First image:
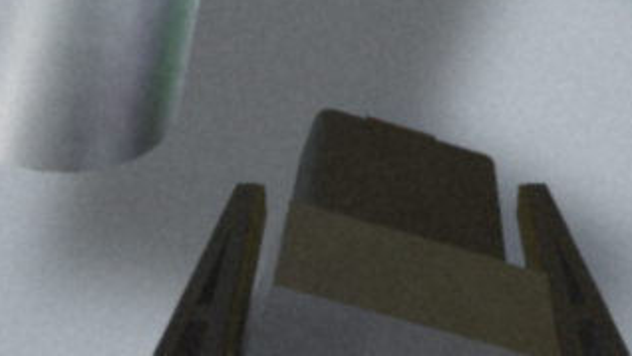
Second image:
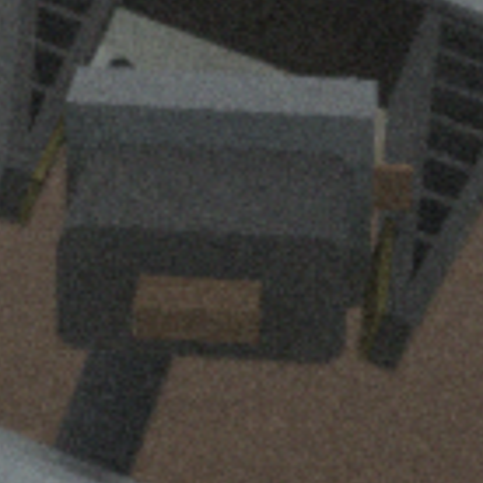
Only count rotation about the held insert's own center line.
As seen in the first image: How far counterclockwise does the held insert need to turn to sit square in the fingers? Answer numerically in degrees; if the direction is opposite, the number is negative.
19
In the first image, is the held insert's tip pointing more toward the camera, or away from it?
away
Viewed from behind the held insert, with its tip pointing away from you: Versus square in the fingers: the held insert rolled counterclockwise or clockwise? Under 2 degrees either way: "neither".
clockwise
